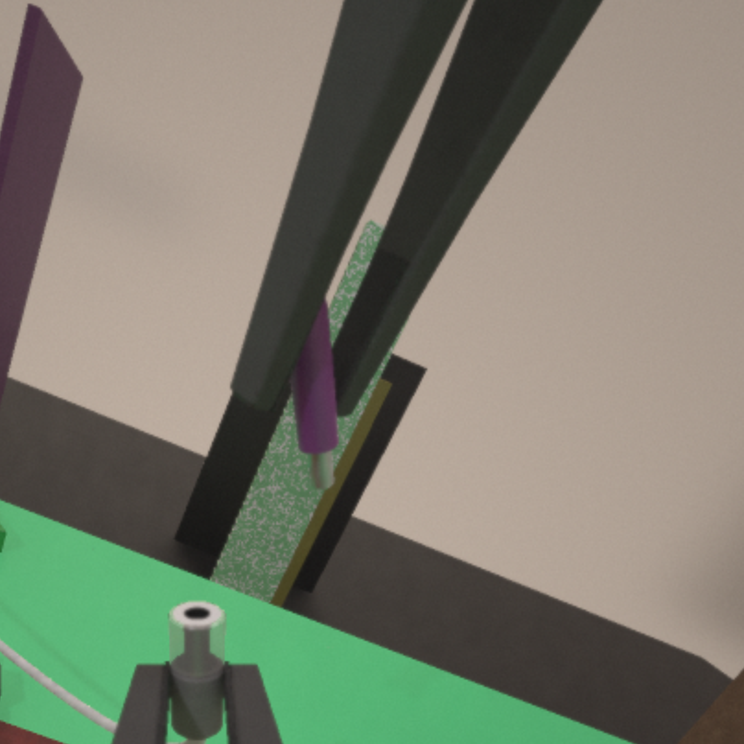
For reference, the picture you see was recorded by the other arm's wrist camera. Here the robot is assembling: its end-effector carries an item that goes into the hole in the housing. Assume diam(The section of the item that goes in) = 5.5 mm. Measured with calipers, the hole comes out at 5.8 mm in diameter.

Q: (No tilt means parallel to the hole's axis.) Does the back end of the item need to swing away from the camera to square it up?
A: Yes

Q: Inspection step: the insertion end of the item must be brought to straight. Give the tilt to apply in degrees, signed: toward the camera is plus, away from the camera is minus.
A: 13.6°

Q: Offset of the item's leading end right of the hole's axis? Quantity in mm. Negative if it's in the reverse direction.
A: 26.6

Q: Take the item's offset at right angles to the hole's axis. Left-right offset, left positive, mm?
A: -26.6 mm

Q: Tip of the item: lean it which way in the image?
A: Left

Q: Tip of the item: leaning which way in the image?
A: Right

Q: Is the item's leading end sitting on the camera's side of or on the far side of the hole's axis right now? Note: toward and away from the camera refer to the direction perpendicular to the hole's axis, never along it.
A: far side

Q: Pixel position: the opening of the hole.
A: (197, 613)

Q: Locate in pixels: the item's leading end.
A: (322, 485)

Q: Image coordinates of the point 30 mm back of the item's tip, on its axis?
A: (310, 362)

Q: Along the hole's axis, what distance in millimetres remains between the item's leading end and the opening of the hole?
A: 19.5 mm

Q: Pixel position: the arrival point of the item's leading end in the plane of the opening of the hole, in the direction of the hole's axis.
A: (315, 560)

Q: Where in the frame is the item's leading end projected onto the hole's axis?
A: (197, 527)

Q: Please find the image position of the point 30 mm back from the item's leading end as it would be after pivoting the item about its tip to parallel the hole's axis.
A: (335, 352)
